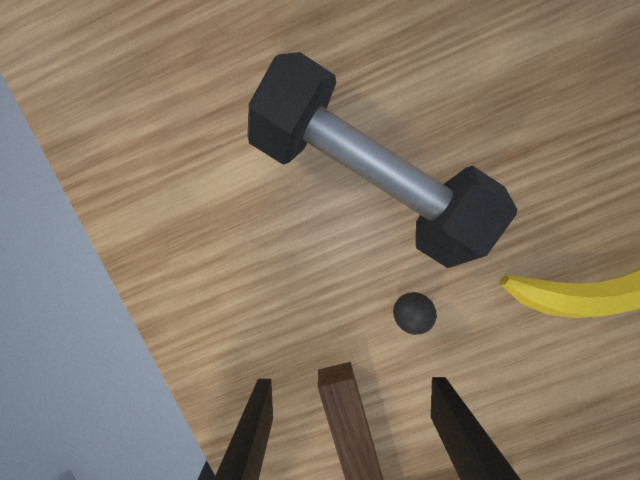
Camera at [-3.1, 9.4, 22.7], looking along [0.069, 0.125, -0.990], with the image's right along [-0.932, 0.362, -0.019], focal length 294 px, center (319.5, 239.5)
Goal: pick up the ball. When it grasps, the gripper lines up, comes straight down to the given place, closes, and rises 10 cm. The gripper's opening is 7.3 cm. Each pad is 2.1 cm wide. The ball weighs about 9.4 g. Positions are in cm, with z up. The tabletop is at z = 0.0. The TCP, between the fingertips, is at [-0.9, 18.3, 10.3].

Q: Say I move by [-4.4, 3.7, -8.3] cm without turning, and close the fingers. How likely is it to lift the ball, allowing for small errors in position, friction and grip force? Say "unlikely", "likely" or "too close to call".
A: unlikely
